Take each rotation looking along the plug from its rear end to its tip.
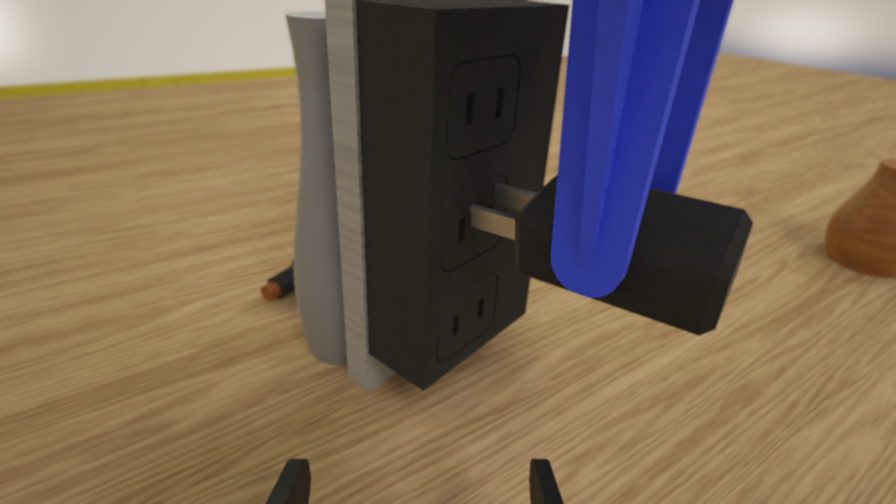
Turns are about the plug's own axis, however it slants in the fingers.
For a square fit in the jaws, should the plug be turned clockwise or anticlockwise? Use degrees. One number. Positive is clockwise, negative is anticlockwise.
11
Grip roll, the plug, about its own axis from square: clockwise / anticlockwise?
anticlockwise
